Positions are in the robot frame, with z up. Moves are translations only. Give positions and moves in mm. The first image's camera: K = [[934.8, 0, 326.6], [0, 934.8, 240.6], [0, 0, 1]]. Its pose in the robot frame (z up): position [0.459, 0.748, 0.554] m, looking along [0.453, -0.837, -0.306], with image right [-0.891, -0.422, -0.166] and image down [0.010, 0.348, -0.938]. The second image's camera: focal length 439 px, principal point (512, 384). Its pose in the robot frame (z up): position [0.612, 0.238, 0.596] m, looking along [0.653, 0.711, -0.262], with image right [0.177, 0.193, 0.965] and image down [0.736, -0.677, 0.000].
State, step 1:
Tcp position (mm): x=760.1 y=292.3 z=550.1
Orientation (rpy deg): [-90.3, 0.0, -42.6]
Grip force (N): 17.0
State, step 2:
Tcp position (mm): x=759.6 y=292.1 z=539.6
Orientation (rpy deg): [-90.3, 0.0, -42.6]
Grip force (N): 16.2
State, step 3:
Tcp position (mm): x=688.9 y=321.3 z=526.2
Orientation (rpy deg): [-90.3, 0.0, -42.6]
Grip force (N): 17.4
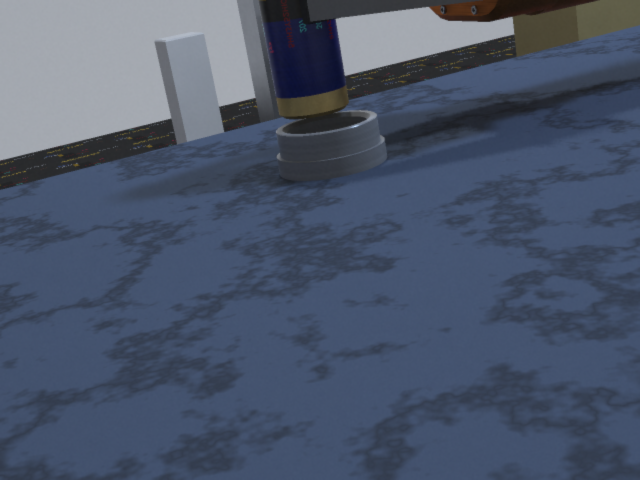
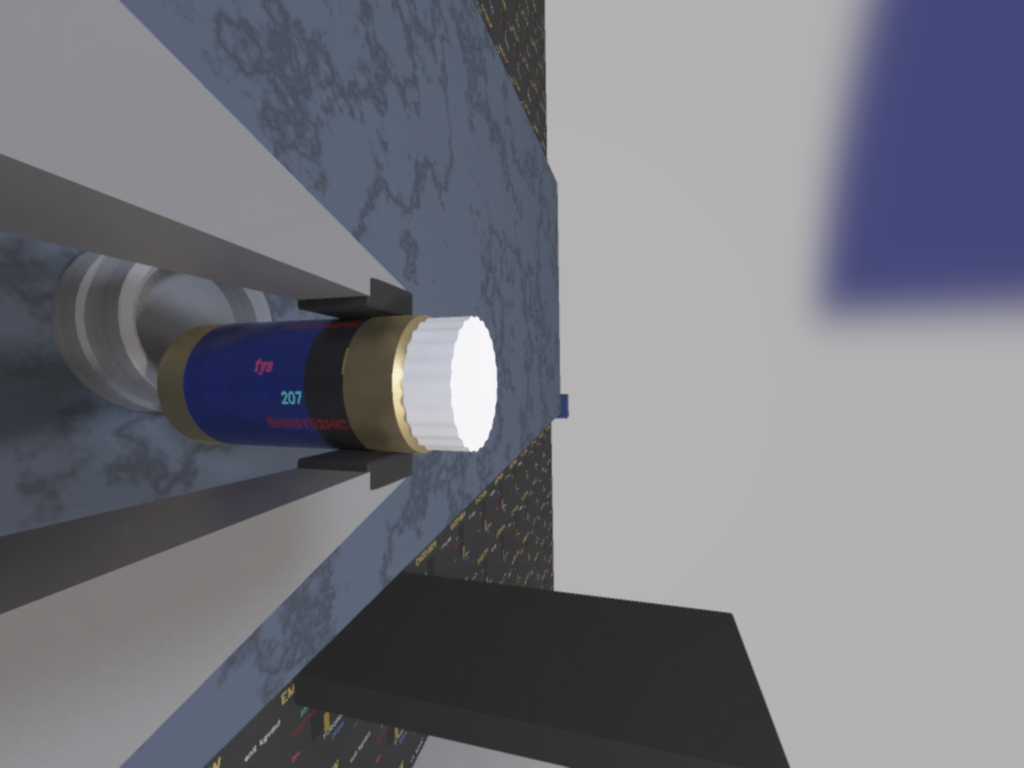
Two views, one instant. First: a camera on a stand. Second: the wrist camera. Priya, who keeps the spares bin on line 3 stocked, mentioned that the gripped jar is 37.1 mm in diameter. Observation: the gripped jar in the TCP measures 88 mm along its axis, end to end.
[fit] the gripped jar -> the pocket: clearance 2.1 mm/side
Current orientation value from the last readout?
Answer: [-90.3, 0.0, -42.6]
